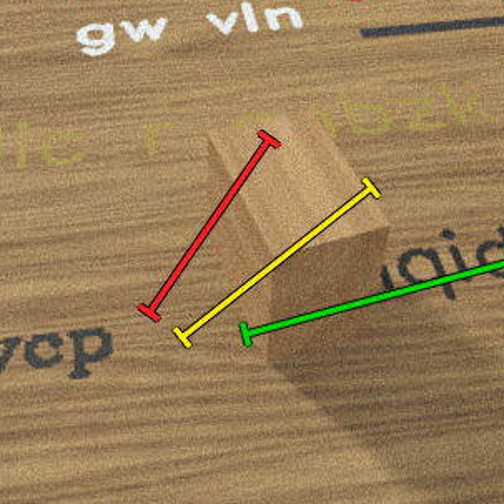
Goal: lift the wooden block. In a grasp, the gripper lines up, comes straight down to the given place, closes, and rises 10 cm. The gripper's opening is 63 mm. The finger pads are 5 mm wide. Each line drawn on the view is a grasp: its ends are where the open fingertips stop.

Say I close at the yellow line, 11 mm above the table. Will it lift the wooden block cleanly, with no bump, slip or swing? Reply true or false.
true
